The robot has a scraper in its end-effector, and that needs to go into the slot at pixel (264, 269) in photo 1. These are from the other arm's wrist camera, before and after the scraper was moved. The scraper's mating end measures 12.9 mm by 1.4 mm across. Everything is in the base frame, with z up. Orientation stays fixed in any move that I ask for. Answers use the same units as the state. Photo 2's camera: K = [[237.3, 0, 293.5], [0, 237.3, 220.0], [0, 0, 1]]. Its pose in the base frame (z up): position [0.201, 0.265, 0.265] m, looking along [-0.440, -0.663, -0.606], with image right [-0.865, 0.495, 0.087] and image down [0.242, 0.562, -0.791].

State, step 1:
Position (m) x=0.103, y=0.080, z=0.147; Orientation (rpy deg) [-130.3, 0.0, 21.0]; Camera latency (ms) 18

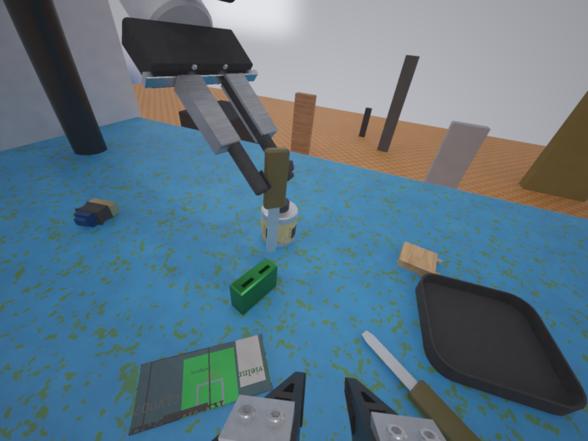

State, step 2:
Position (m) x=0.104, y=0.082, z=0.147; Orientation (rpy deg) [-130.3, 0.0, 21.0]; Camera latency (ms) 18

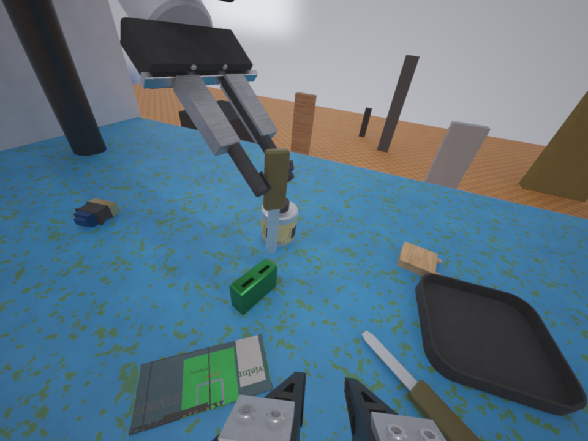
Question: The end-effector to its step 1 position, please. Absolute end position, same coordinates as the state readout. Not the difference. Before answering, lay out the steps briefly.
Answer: Now at x=0.104, y=0.082, z=0.147
Move by x=-0.001, y=-0.002, z=0.000
x: 0.104 - 0.001 = 0.103
y: 0.082 - 0.002 = 0.080
z: 0.147 + 0.000 = 0.147
Final answer: x=0.103, y=0.080, z=0.147
